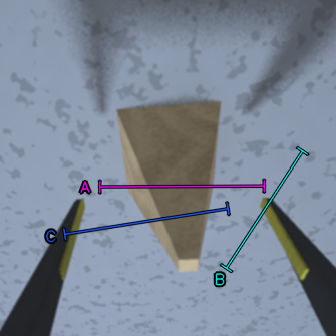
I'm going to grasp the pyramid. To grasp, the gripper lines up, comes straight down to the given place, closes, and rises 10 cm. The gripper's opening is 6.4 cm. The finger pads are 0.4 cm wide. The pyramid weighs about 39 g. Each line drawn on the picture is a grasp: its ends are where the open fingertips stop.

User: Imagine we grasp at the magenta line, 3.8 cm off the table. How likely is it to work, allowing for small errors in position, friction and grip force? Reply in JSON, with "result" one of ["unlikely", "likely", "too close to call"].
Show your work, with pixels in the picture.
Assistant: Open fingertips: (100, 186) and (264, 185)
Way in: clear.
The fingers overlap it by 2.8 cm from their tips.
Width at the pads: 2.5 cm
Once gripped, the pads press on it about 20° from head-on.
Weight: about 39 g
Center of mass: (172, 172), 0.6 cm horizontally from the middle of where it's gripped
The pads can hold that.
Answer: {"result": "likely"}
